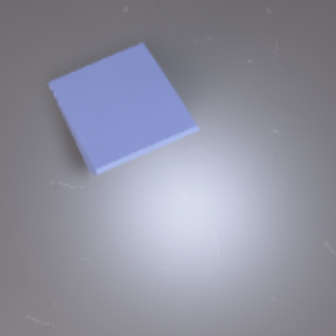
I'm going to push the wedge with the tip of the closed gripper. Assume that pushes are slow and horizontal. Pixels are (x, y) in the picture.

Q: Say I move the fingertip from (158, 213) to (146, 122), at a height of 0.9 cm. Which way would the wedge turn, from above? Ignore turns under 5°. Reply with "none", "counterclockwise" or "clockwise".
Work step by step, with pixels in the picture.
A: In the picture, it goes mostly up.
The center of mass is at (125, 118).
The push's line passes right of the center of mass.
Pushing up, right of the center of mass, turns it counterclockwise.
Answer: counterclockwise
